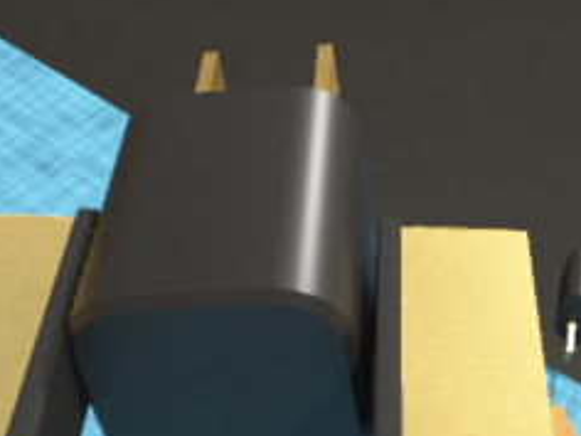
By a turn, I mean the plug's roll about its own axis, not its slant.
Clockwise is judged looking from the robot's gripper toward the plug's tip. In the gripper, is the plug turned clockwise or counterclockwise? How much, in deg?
7.2° counterclockwise
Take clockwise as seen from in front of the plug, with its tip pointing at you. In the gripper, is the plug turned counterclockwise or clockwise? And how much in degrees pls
7.2° clockwise
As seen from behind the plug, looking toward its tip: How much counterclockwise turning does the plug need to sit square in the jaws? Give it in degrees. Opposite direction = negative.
-7.2
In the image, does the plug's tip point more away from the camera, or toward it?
Away
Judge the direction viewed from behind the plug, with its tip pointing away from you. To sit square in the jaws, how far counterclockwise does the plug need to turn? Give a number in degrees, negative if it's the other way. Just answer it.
-7.2
